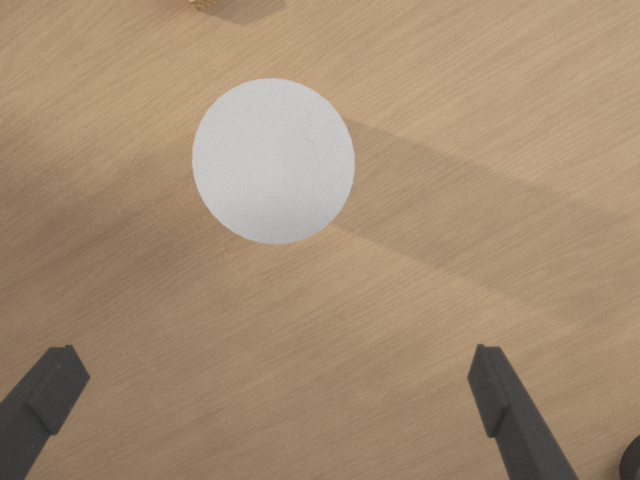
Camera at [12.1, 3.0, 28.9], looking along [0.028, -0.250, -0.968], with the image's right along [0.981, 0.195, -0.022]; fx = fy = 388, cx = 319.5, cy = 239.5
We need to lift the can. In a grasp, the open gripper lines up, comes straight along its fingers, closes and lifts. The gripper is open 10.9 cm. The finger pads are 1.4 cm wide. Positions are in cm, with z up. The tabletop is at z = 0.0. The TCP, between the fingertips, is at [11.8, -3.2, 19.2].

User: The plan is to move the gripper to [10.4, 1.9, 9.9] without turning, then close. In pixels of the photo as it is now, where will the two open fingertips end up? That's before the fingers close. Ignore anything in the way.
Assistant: [176, 156] and [404, 153]

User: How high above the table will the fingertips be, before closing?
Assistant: 9.9 cm

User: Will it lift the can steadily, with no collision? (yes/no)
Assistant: yes
